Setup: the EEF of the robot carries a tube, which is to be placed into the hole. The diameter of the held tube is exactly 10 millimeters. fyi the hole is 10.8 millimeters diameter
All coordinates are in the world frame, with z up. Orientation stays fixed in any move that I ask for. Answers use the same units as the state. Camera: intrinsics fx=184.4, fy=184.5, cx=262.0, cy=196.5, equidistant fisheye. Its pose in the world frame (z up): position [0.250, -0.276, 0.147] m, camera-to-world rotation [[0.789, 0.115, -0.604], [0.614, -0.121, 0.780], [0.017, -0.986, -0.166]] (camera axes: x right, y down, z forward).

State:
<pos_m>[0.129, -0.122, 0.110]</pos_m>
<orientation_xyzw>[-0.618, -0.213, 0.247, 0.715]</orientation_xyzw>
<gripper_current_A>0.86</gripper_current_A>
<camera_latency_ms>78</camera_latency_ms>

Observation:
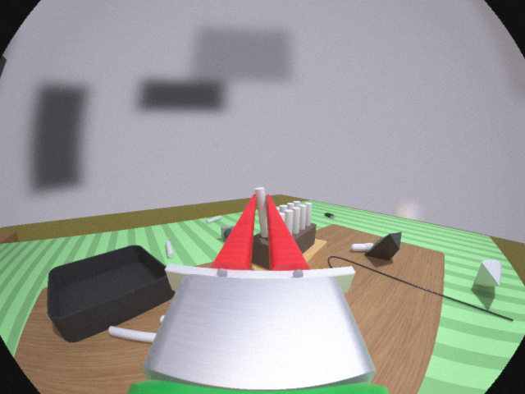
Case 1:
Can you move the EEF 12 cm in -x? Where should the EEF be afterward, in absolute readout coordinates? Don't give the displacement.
[0.009, -0.122, 0.110]
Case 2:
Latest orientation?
[-0.618, -0.213, 0.247, 0.715]
